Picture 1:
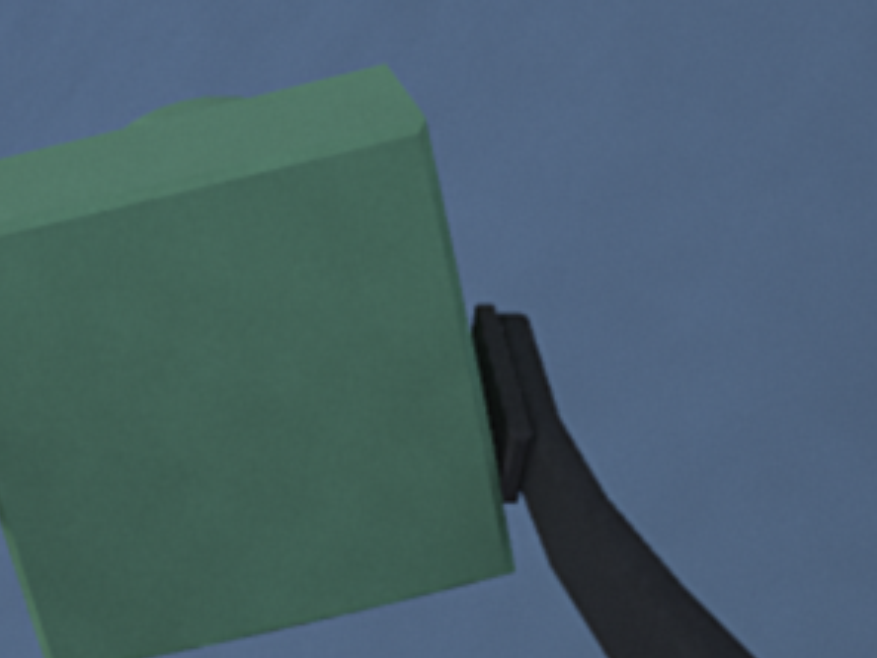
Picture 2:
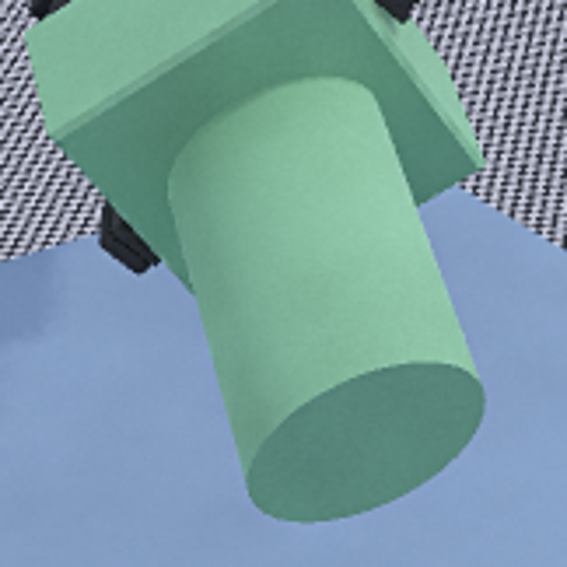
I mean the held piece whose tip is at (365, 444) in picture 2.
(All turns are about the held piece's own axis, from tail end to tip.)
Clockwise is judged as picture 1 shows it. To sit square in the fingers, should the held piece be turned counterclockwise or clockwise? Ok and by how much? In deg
Clockwise, 16°

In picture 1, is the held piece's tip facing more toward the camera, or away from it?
Away

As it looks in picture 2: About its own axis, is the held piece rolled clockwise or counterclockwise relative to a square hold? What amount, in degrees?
Clockwise, 16°

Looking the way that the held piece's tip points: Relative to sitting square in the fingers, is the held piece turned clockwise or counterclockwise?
Counterclockwise
